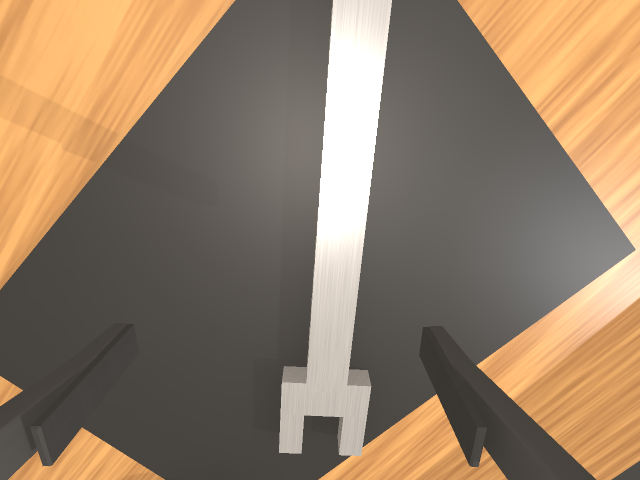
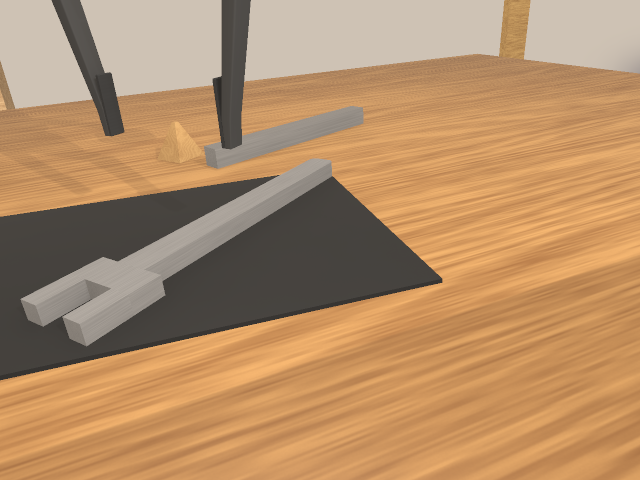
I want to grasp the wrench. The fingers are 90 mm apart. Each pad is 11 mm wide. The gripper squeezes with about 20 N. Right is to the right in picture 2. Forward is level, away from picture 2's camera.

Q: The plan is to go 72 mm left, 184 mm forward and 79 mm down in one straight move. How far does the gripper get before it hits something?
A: About 175 mm
